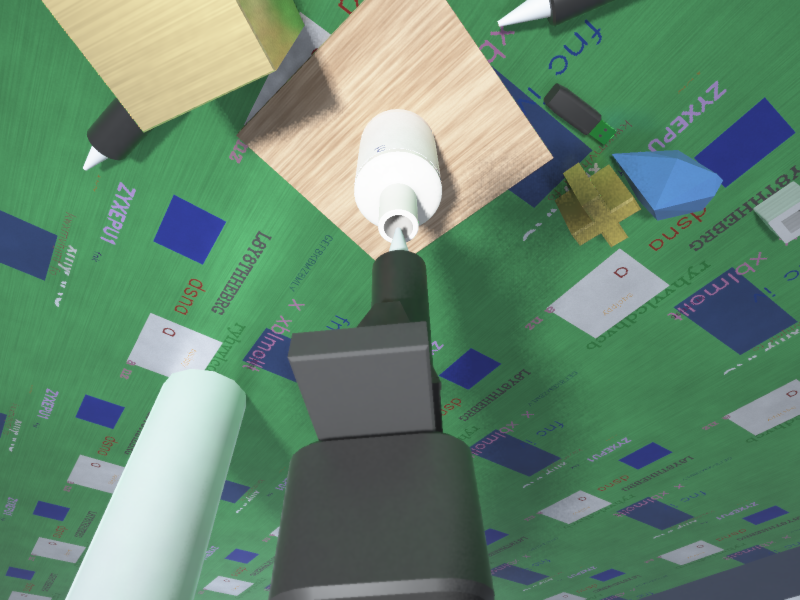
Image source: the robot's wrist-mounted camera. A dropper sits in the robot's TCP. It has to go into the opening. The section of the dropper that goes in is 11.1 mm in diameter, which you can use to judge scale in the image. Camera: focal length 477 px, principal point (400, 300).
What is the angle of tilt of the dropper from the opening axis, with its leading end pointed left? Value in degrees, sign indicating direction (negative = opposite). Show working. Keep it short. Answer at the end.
Leading end at (398, 229)
30 mm back along its center line: (399, 286)
If it were straight, that would be at (398, 277)
The difference has a component of 0.8 px right
At about 2.85 px/mm, that's 0.8 / 2.85 = 0.3 mm
Its back end leans asin(0.3 / 30) = 1° that way, so its leading end points left
Answer: 1
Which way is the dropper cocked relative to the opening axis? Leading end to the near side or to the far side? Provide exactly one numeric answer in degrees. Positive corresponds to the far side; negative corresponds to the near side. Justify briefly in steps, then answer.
If it were straight, the dropper would be seen about 33° from end-on
It's seen about 41° from end-on
Its back end leans 41 - 33 = 8° to the far side, so its leading end points to the near side
Answer: -8
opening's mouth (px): (398, 227)
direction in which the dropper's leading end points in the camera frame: [-0.02, -0.76, 0.65]
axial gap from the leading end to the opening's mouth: 1.3 mm
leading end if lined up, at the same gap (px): (398, 229)
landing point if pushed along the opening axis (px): (398, 227)
